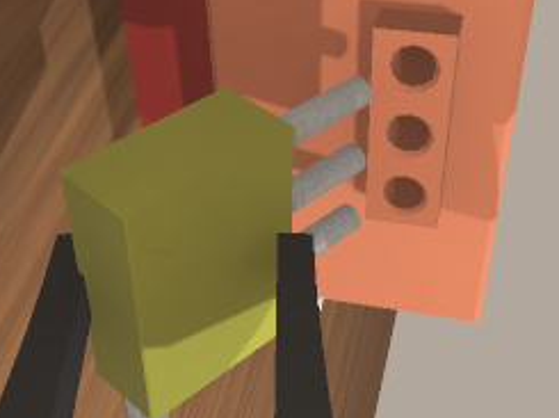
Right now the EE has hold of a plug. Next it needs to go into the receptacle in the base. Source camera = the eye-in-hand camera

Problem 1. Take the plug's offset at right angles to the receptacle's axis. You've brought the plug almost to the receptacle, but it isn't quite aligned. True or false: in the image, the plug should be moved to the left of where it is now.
False
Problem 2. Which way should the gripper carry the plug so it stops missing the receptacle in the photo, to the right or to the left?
It should carry it to the right.
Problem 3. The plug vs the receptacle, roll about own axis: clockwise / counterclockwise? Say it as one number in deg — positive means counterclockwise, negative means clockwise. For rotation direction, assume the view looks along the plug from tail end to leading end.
-1
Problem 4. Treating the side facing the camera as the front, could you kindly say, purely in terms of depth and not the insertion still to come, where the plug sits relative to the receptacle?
Behind it
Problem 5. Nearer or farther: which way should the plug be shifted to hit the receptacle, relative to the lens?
Nearer
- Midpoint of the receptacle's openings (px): (407, 135)
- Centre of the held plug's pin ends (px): (354, 157)
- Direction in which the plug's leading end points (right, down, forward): [0.71, -0.47, 0.53]
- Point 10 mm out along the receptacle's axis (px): (397, 174)
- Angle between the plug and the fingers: 45 degrees
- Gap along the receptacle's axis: 3.4 mm
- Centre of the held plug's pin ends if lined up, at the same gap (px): (404, 148)
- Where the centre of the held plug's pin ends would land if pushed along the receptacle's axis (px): (358, 144)
